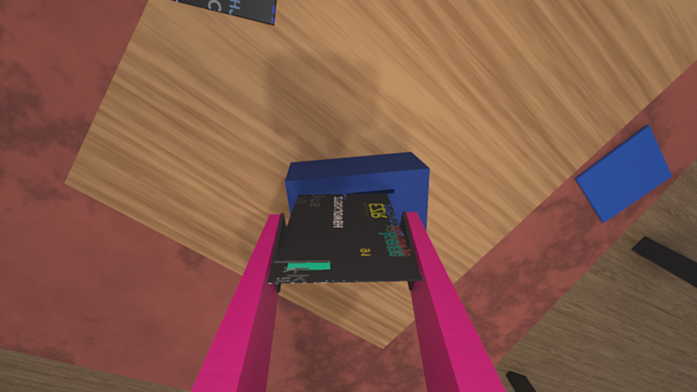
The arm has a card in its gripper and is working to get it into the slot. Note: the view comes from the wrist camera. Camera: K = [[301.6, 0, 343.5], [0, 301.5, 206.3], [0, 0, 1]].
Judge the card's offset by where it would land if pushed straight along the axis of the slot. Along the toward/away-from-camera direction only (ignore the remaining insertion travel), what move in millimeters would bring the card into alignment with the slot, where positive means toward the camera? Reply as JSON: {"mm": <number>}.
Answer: {"mm": -3}

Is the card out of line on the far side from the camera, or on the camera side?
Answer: On the camera side, 3 mm.

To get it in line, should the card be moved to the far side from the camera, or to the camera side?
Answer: To the far side from the camera, 3 mm.

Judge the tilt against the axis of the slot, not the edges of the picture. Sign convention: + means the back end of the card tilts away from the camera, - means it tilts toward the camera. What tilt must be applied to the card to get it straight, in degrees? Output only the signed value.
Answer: +2

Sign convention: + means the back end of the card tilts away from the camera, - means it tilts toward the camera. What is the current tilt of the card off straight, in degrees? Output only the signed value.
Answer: -2

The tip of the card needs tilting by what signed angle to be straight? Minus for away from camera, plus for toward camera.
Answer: +2°

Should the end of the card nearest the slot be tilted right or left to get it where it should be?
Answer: left

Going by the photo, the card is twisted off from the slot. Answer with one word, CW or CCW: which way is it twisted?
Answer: CW

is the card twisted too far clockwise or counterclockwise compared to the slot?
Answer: clockwise

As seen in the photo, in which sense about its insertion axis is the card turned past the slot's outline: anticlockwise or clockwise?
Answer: clockwise

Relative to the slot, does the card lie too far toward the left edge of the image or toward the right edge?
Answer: It lies too far toward the left edge.

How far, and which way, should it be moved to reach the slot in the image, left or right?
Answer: 4 mm right
